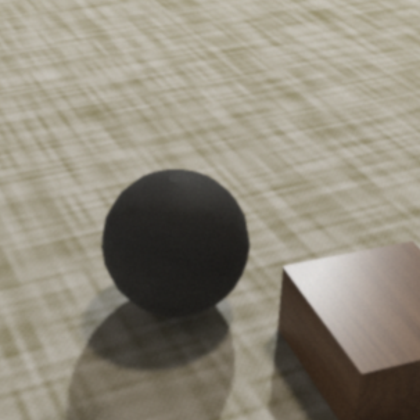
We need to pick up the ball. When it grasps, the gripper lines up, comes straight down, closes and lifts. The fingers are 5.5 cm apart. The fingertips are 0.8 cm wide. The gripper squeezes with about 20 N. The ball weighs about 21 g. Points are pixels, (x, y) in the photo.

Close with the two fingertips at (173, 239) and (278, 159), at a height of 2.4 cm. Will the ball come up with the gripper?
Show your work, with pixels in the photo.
Way in: a finger hits the ball at (165, 187).
Answer: No.
